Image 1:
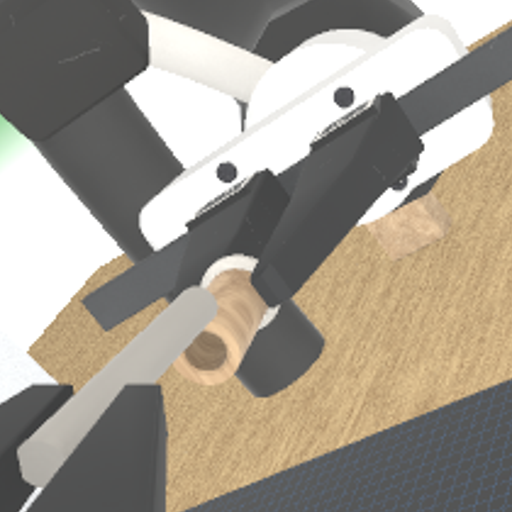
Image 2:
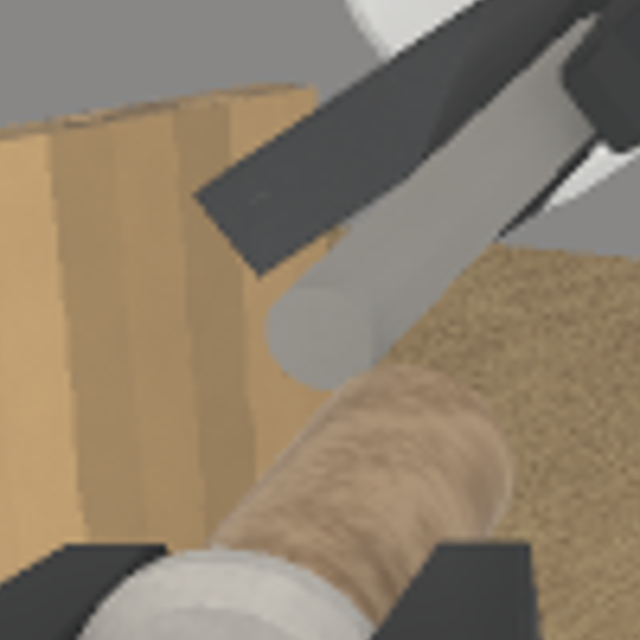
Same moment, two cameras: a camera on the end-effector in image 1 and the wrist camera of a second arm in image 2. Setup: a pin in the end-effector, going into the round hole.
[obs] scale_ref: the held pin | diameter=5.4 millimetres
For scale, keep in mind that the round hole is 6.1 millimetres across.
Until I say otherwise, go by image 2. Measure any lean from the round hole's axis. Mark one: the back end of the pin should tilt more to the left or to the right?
left
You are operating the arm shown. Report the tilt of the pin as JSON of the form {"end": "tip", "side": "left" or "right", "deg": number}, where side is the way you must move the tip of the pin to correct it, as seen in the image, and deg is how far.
{"end": "tip", "side": "right", "deg": 4.9}
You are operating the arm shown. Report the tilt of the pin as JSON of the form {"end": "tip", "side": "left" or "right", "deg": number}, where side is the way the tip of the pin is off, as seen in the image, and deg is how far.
{"end": "tip", "side": "left", "deg": 4.9}
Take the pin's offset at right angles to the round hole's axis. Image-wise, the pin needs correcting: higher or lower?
Lower
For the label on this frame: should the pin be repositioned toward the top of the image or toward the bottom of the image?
Bottom
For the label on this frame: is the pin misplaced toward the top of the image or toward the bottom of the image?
Top
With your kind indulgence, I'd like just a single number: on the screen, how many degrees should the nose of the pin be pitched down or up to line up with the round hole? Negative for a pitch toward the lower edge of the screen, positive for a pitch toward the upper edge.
+2.7°
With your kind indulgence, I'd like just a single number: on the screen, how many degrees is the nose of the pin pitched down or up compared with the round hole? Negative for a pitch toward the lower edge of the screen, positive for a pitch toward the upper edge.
-2.7°
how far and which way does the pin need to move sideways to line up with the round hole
3.9 mm right
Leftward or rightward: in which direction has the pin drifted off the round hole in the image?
Leftward
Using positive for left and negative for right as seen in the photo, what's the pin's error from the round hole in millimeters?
+3.9 mm
